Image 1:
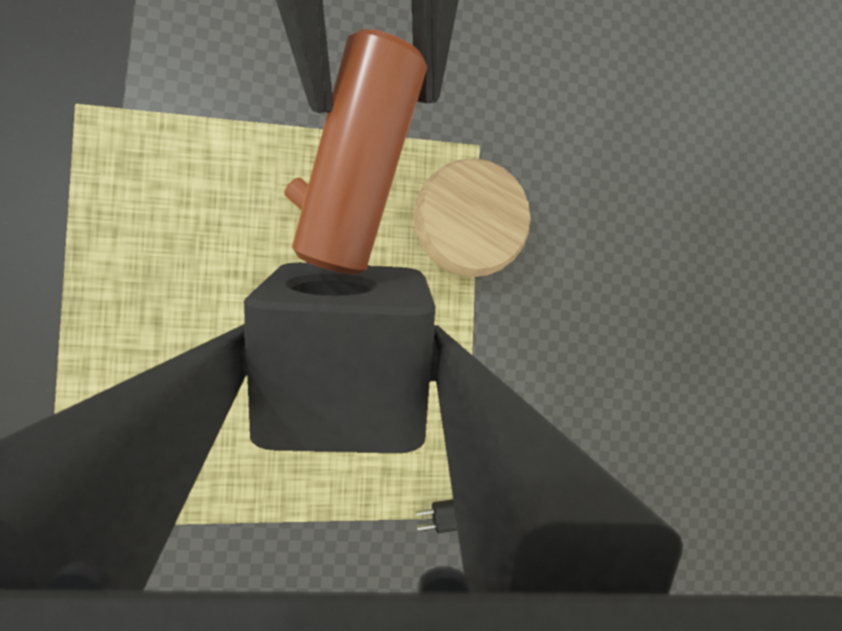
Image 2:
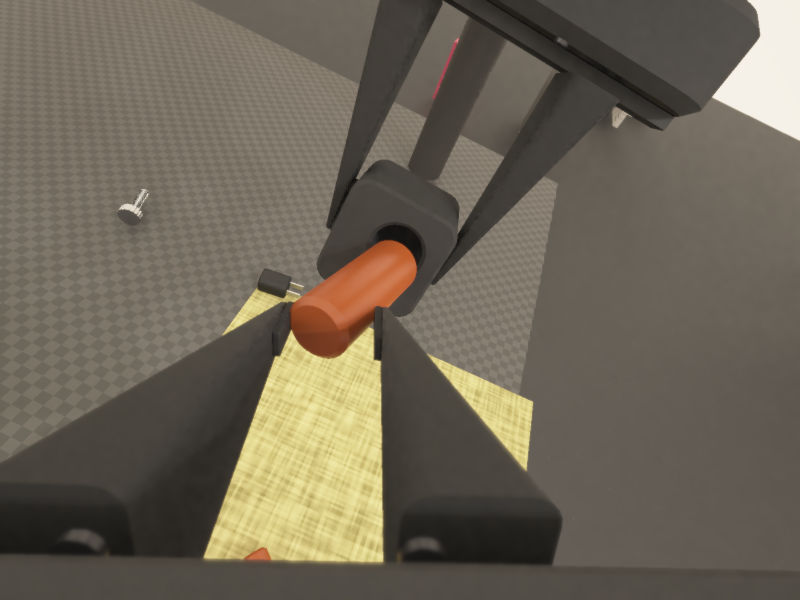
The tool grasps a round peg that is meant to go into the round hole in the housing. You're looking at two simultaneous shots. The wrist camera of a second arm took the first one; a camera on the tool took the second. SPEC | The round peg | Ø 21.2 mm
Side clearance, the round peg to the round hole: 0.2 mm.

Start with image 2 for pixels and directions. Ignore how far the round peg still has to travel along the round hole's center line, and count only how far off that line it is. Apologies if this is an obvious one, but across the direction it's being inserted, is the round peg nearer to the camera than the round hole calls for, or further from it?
further
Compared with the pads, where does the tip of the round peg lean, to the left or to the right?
right
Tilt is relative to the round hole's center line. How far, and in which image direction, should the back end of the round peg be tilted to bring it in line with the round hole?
15° to the right
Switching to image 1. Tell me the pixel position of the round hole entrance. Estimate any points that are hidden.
x=332, y=283
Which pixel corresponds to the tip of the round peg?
x=327, y=264
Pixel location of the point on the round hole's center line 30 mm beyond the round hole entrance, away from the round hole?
x=333, y=168
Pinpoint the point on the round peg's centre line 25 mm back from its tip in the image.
x=353, y=175
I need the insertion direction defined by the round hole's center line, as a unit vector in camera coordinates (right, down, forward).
[-0.06, 0.96, 0.29]
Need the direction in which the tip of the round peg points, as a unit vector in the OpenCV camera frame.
[-0.30, 0.94, 0.18]
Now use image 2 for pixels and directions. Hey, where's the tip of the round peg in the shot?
x=393, y=264
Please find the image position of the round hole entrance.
x=395, y=251
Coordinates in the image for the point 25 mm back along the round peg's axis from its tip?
x=365, y=288
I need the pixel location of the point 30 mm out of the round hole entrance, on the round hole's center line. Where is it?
x=383, y=283
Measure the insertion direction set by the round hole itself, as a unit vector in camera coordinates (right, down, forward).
[0.16, -0.47, 0.87]
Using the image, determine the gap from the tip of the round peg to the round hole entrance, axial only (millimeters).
4.5
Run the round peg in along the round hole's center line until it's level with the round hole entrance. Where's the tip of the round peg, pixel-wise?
x=395, y=259
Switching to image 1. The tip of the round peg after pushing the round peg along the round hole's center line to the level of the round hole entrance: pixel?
x=327, y=280
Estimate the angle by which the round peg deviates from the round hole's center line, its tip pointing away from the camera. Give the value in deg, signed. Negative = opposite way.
-4
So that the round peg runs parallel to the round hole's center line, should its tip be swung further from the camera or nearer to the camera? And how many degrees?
4 degrees further
